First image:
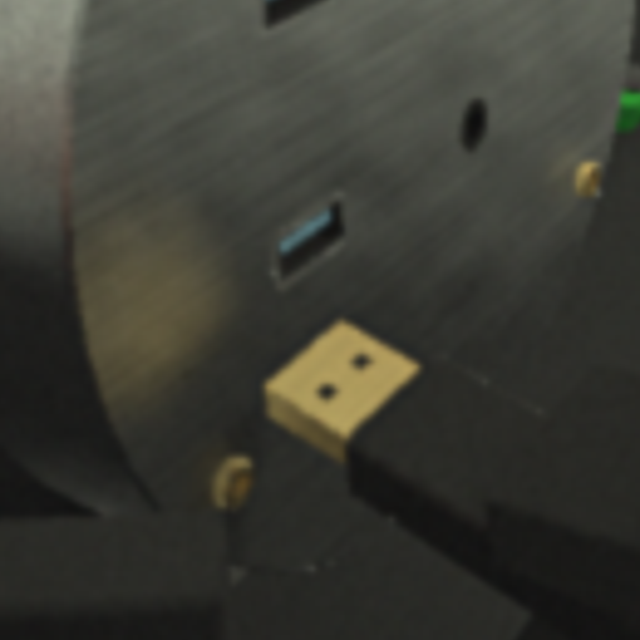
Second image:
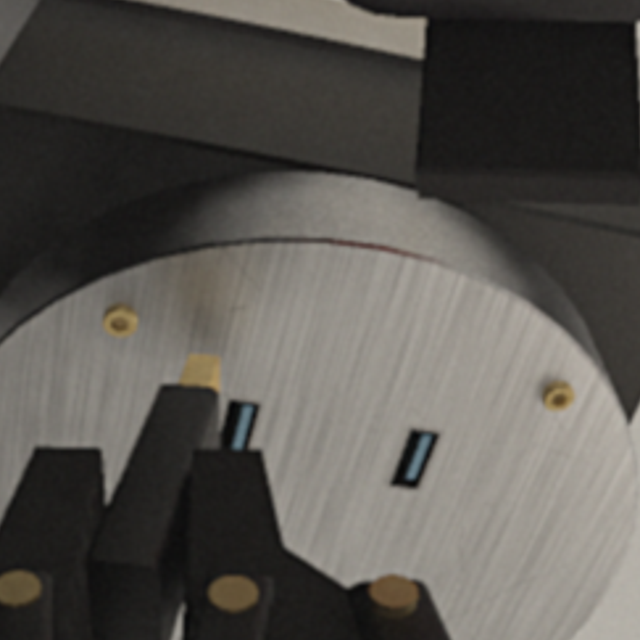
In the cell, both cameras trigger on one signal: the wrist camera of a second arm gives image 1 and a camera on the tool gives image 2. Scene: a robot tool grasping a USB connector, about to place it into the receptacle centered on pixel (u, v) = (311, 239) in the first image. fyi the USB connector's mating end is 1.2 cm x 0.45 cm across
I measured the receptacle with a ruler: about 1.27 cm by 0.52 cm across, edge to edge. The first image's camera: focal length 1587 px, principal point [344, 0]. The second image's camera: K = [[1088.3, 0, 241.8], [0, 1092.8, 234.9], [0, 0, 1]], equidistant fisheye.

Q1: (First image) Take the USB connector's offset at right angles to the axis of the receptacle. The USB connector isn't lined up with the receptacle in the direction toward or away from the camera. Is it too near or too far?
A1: Too near
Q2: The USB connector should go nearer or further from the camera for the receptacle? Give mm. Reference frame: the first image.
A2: Further, 6 mm.
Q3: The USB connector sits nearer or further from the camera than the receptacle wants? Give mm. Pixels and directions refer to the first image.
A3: Nearer, 6 mm.
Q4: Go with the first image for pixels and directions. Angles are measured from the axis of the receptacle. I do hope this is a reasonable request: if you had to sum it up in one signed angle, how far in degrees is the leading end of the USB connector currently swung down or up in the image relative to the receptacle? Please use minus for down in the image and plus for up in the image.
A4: +11°
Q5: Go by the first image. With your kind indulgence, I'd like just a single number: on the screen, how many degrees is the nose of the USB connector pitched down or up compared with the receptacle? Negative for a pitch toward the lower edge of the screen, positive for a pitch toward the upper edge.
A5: +11°
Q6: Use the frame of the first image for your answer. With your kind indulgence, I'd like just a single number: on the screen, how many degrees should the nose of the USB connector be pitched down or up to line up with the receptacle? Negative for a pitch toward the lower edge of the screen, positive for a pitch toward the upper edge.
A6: -11°
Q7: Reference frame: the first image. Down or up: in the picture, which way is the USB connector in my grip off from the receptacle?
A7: down
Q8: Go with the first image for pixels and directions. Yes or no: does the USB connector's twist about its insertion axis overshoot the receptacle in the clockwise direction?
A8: No
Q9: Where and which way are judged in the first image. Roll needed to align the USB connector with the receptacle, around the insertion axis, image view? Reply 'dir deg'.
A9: cw 12
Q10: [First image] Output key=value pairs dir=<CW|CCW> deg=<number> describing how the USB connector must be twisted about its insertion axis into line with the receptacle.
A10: dir=CW deg=12
